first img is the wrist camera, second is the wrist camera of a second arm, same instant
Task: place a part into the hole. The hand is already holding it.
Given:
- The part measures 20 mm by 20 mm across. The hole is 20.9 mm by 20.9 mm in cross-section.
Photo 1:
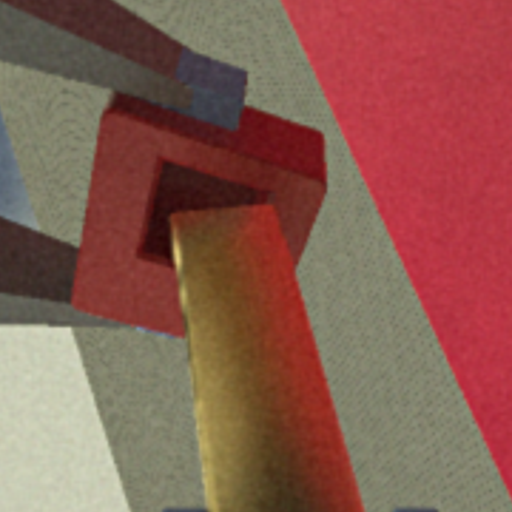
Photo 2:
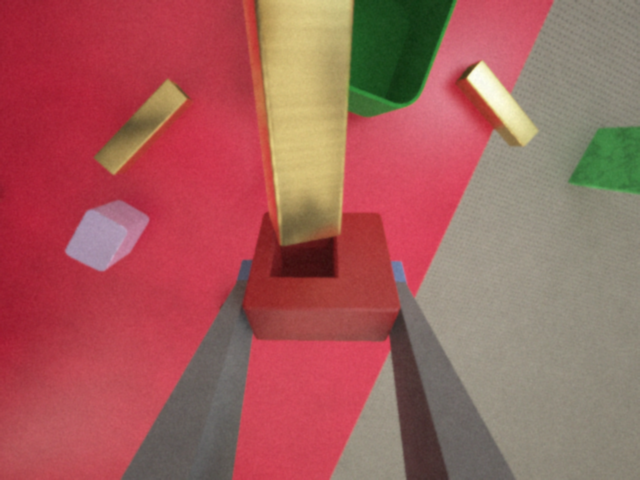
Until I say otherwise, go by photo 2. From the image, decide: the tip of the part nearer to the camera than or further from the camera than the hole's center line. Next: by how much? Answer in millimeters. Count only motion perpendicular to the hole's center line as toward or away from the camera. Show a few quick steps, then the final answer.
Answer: Photo 2: tip at (303, 223), hole at (303, 250)
Photo 1: tip at (227, 254), hole at (203, 226)
Let g be the gap along the axis, d the offset away from photo 2's camera, and s the offset to the right in photo 2
s ≈ 0.4 mm
In photo 2 it looks 8.9 mm out along the axis: 0.66 g + 0.75 d = 8.9
In photo 1 it looks 5.2 mm across the axis (right is positive): 1.0 d - 0.01 s = 5.2
Solving: g = 7.6 mm, d = 5.2 mm
Answer: Further, 5.2 mm
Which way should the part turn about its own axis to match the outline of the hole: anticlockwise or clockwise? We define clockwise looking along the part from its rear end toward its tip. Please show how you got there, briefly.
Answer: Across its tip, its midline runs from (274, 228) to (331, 218)
Matched to the hole, that would run from (273, 223) to (333, 223)
So it's rolled about 19° anticlockwise
Answer: Clockwise
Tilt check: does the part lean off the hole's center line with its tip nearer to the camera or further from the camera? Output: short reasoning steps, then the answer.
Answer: If it were straight, the part would be seen about 47° from end-on
It's seen about 57° from end-on
Its rear end leans 57 - 47 = 10° further from the camera, so its tip points nearer to the camera
Answer: Nearer
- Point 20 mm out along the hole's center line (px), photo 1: (194, 283)
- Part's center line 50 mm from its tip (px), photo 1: (265, 444)
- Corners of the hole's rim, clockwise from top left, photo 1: (162, 162), (269, 196), (239, 282), (141, 254)
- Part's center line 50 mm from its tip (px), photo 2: (296, 40)
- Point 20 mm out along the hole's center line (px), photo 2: (301, 204)
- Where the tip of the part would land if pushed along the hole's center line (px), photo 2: (304, 239)
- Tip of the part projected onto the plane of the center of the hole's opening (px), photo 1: (229, 233)
